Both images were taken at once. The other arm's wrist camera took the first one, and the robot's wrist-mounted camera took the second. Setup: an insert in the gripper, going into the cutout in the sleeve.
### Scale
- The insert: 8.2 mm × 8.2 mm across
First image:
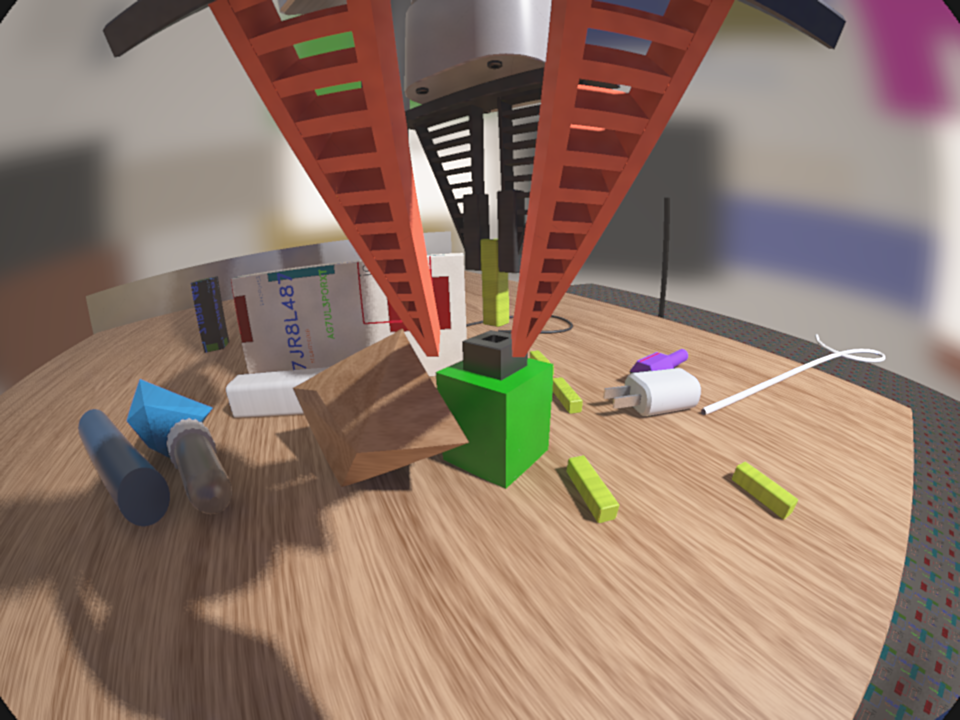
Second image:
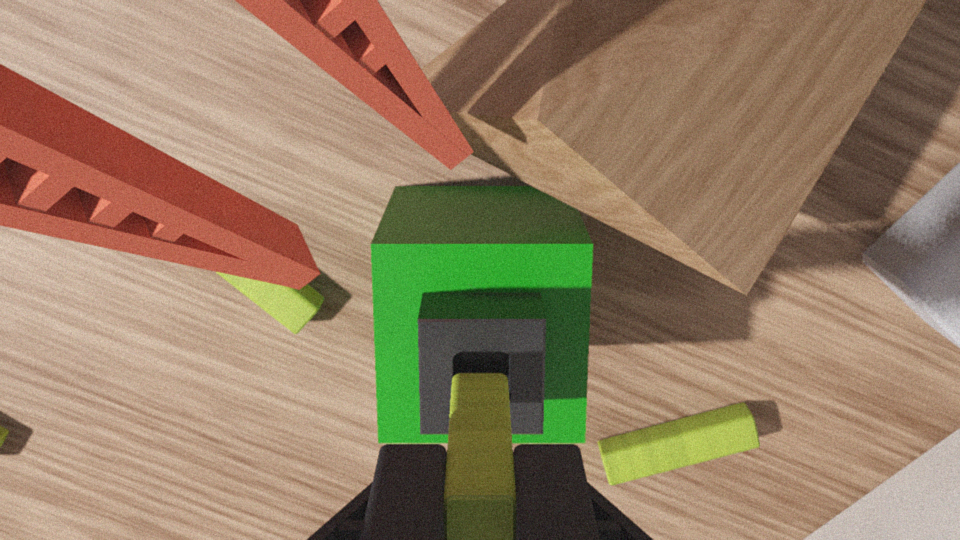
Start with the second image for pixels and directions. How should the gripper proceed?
It's lined up and straight, so push it straight in.
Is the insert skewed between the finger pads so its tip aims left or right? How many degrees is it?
0°
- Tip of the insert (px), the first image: (496, 323)
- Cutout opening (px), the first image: (495, 338)
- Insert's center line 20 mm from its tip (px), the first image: (495, 275)
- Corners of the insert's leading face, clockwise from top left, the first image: (483, 324), (494, 320), (508, 323), (498, 327)
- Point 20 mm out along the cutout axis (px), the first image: (494, 290)
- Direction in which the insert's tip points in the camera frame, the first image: [0.03, 0.94, 0.35]
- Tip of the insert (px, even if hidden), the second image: (479, 397)
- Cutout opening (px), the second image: (481, 378)
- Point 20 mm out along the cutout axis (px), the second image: (482, 440)
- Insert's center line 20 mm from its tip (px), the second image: (479, 465)
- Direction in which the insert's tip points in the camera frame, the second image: [0.00, -0.30, 0.95]
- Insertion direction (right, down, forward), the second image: [0.00, -0.30, 0.95]
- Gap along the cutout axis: 6.2 mm
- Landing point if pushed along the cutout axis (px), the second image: (479, 380)
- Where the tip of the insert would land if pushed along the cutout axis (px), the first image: (496, 338)
